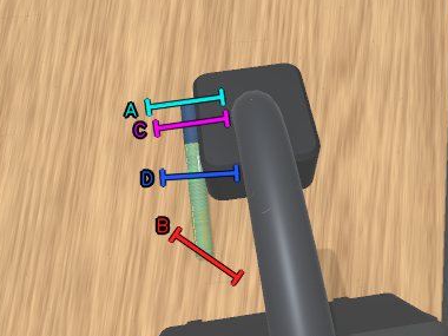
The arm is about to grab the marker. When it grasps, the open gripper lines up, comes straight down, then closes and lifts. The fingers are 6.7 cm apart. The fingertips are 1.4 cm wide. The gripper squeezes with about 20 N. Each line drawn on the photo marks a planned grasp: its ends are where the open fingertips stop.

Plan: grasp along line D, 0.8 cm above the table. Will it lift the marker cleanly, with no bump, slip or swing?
Yes
